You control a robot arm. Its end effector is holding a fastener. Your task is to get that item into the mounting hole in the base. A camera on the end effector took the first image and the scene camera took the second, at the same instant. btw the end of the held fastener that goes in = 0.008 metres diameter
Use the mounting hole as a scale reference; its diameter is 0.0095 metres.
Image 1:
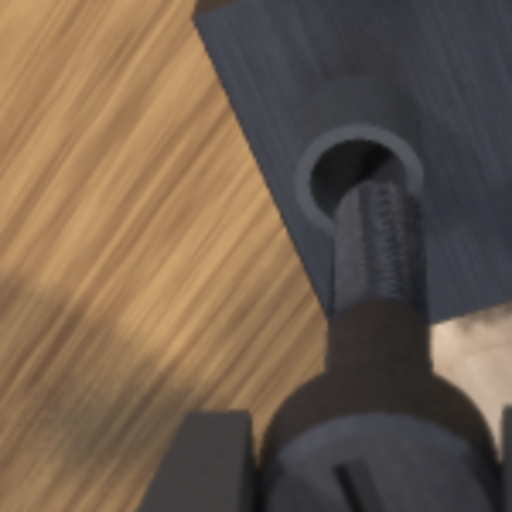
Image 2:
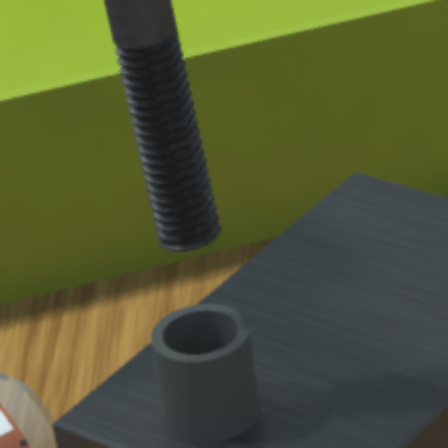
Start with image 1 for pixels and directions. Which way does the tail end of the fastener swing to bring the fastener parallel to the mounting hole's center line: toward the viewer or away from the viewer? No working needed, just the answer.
Away

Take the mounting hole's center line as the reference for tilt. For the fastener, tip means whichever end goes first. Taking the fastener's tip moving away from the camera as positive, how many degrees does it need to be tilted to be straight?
-7°

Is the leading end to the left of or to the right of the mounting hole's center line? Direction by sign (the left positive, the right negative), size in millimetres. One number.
-2

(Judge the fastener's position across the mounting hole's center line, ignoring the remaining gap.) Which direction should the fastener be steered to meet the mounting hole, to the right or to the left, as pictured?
It should be steered to the left.

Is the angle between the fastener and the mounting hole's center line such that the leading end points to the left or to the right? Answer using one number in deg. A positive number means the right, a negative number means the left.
1

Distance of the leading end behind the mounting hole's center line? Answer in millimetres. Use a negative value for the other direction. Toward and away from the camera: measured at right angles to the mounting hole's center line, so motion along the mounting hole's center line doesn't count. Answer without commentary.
-2

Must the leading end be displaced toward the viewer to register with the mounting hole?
No
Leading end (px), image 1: (379, 219)
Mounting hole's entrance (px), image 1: (359, 183)
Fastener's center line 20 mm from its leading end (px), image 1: (378, 308)
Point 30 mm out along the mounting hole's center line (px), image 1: (359, 349)
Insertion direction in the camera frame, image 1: [-0.02, -0.58, 0.82]
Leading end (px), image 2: (190, 237)
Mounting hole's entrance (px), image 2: (200, 332)
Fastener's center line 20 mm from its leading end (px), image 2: (157, 88)
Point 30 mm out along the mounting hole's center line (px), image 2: (170, 122)
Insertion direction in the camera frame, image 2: [0.11, 0.83, 0.54]
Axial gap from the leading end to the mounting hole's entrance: 12 mm
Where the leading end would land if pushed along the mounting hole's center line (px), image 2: (201, 318)
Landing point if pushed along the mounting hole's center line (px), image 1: (377, 161)

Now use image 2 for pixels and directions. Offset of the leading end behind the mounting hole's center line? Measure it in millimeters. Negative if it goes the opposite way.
3

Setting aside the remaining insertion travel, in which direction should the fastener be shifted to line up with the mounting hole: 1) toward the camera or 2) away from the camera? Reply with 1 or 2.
1
